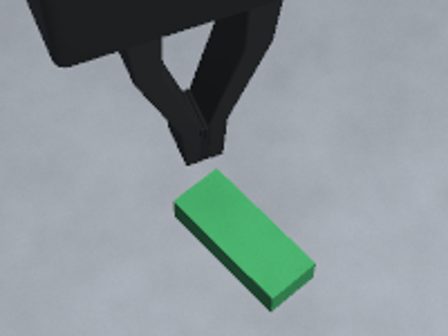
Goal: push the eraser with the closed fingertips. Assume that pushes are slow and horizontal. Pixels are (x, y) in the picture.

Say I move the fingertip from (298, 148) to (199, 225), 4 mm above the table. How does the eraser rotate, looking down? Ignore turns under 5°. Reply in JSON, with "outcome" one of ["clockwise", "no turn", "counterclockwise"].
{"outcome": "counterclockwise"}

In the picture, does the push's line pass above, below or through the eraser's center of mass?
Above it

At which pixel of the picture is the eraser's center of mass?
(243, 239)

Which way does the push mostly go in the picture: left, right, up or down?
left
